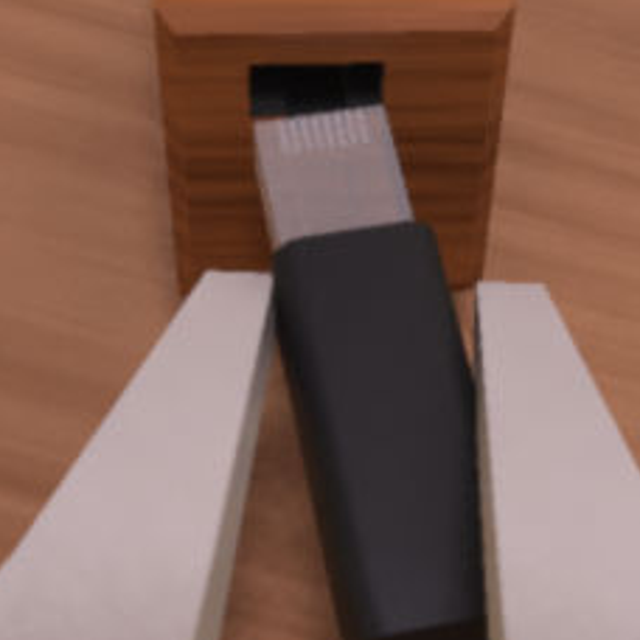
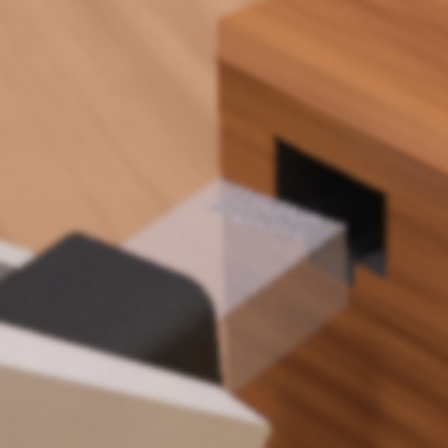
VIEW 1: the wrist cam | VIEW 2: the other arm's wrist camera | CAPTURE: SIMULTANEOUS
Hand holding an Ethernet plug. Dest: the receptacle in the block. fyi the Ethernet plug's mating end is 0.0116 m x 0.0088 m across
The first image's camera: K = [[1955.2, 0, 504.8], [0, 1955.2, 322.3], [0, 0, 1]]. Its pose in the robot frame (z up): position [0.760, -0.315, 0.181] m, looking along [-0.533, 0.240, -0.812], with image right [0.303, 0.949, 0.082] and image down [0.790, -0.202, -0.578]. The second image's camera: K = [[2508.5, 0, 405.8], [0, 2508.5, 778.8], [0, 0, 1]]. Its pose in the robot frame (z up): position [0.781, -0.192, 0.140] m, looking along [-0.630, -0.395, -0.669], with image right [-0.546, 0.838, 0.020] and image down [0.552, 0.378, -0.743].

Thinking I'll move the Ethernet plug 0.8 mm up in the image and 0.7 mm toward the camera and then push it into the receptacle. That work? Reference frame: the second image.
No. Swing the Ethernet plug's rear end 8° up in the image and 4° away from the camera, pivoting on its tip. Then make that move, and slide it straight in.
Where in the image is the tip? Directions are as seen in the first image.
[318, 134]
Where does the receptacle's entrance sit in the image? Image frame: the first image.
[316, 90]
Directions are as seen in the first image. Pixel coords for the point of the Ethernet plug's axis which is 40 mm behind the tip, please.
[413, 532]
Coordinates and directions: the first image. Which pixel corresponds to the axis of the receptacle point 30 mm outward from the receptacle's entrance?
[332, 364]
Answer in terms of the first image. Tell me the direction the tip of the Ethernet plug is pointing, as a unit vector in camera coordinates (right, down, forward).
[-0.24, -0.84, 0.49]
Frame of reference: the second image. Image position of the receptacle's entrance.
[329, 206]
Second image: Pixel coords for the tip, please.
[285, 240]
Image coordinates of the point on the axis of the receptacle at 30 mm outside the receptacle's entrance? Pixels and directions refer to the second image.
[5, 358]
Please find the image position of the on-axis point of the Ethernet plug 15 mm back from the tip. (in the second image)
[150, 338]
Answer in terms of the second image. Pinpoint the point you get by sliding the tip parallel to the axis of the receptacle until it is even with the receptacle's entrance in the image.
[329, 219]
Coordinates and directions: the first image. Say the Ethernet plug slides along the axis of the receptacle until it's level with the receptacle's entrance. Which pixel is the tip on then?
[316, 98]
